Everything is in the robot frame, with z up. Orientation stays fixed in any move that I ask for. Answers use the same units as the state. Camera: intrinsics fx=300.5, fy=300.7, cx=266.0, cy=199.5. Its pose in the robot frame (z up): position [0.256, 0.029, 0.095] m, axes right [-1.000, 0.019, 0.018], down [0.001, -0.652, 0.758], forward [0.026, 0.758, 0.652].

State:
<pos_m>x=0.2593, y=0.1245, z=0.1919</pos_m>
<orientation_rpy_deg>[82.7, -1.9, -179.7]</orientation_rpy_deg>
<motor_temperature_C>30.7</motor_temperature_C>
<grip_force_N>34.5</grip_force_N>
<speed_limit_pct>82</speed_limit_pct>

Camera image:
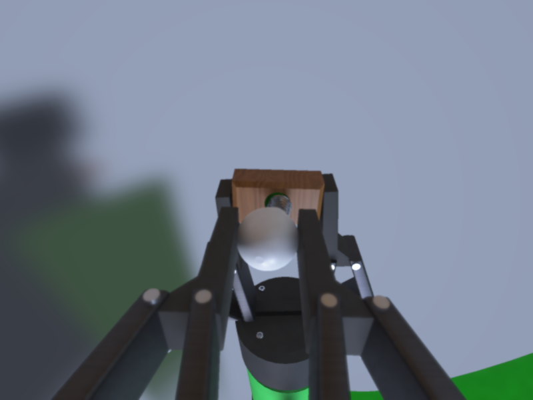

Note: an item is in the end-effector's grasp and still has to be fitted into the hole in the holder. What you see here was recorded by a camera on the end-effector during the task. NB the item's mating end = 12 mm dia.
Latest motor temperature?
30.7 C

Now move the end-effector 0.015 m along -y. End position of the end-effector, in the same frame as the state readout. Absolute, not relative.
x=0.2593, y=0.1095, z=0.1919
